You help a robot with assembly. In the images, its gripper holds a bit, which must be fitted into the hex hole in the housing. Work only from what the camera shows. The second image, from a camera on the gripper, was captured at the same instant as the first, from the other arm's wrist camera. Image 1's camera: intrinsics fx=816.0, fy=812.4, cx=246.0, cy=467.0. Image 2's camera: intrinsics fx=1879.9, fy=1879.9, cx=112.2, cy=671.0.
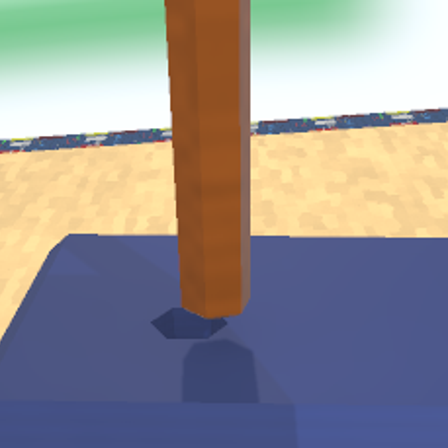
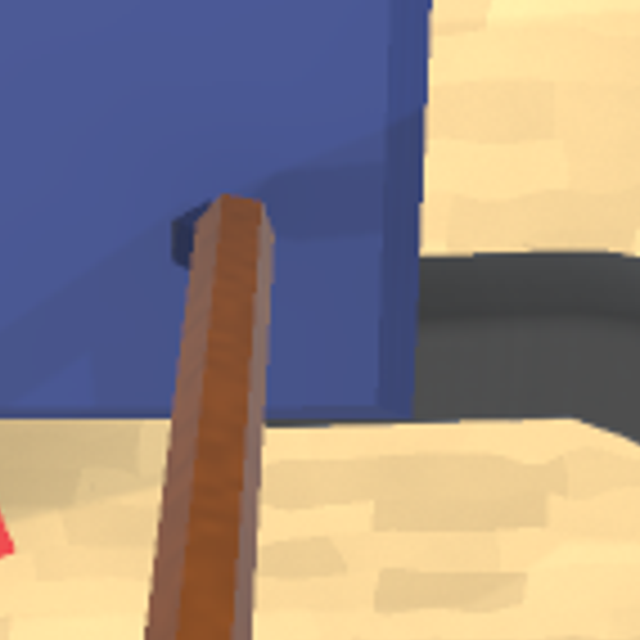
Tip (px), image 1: (216, 306)
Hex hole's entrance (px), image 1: (189, 322)
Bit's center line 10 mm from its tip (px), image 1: (210, 79)
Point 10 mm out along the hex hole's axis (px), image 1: (180, 111)
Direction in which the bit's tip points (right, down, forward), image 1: [0.00, 0.80, 0.60]
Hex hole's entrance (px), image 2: (210, 241)
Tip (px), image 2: (235, 226)
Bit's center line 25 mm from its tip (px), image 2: (204, 576)
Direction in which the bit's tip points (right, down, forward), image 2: [0.09, -0.64, 0.77]
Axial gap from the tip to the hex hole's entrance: 1.5 mm
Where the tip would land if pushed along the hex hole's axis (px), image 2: (237, 210)
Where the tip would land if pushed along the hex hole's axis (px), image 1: (216, 334)
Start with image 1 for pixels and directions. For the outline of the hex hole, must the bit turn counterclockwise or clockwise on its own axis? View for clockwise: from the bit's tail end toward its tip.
Clockwise
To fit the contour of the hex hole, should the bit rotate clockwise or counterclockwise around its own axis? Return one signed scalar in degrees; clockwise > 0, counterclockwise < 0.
17
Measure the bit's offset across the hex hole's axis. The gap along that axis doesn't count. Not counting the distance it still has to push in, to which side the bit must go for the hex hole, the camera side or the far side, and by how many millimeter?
To the far side, 1.3 mm.
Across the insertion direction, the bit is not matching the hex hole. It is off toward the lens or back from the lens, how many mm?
Toward the lens, 1.3 mm.
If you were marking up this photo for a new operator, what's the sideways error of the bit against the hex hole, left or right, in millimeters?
Right, 1.3 mm
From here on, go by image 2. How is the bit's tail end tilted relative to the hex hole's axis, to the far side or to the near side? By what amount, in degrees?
0°
